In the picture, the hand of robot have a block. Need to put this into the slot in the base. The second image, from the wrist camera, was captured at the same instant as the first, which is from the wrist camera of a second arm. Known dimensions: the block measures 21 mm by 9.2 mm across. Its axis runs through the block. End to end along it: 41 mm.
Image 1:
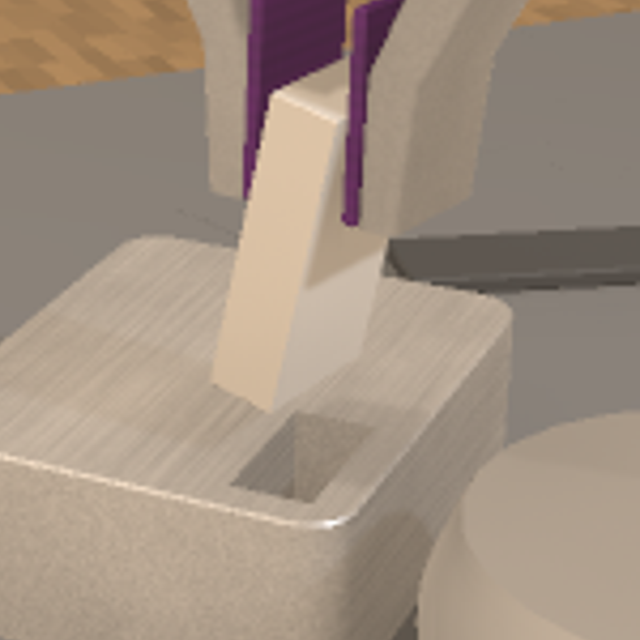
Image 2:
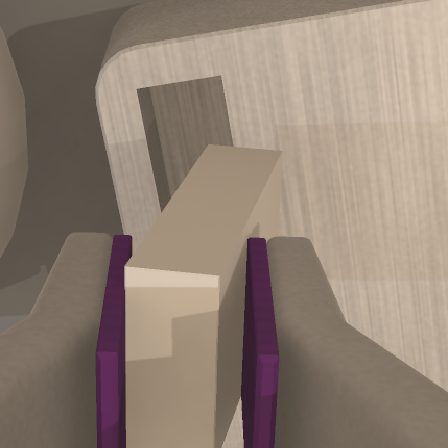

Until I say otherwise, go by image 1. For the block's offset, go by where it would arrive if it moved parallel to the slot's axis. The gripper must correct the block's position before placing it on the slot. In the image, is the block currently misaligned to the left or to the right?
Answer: To the left
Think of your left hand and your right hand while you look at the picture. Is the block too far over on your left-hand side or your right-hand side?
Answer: It's too far over on the left-hand side.
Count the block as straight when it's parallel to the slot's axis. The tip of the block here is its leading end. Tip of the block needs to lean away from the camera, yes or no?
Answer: No
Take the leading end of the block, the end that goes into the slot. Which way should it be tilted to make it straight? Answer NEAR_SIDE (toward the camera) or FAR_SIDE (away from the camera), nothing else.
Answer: NEAR_SIDE
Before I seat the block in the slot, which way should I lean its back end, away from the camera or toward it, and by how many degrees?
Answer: Away from the camera, by 6 degrees.
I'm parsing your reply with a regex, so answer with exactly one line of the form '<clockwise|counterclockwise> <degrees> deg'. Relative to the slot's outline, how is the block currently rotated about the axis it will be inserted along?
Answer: clockwise 11 deg
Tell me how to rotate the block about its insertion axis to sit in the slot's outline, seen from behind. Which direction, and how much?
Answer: Counterclockwise, 11 degrees
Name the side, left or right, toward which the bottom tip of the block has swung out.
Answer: left
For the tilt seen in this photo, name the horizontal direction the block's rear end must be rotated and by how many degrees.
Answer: Left, 9°
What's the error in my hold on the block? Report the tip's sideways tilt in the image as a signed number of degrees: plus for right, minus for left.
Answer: -9°
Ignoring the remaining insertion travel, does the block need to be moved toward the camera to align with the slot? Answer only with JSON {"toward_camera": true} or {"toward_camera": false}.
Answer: {"toward_camera": true}
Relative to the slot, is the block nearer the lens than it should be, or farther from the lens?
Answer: Farther
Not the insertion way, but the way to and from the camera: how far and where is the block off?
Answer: 7.5 mm too far from the camera
